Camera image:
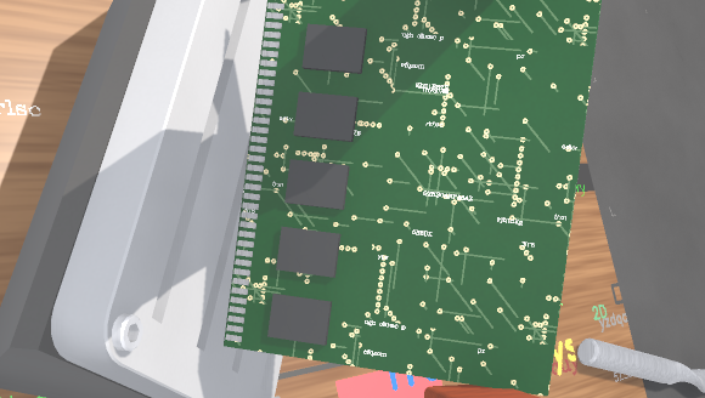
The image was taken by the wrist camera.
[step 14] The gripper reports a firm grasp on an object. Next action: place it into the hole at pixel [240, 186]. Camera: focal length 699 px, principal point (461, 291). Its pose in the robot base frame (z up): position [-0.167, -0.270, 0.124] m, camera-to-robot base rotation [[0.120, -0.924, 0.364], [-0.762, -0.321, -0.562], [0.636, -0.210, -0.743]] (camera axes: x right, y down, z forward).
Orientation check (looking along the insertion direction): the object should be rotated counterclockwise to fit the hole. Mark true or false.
False
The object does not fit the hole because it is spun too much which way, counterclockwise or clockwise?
counterclockwise
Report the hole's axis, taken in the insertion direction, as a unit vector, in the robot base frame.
[-0.01, 0.71, -0.71]
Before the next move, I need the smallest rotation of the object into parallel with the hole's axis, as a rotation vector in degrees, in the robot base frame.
[0, 3, 3]
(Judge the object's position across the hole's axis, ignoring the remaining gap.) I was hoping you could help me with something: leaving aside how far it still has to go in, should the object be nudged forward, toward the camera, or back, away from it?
back
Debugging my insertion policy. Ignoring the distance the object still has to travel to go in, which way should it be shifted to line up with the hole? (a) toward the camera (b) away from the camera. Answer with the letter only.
b
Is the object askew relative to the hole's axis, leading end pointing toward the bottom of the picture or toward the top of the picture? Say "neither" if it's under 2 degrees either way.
Up
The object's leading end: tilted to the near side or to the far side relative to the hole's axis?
Far side
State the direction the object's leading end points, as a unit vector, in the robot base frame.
[0.06, 0.70, -0.71]
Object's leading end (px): (248, 160)
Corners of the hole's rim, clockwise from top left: (272, 44), (277, 54), (204, 351), (196, 346)
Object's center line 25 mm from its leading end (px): (361, 173)
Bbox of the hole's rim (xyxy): [196, 44, 277, 351]
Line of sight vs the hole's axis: 65 degrees
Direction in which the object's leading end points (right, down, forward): [-0.98, -0.13, 0.15]
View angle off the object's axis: 63 degrees
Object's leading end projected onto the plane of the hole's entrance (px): (203, 158)
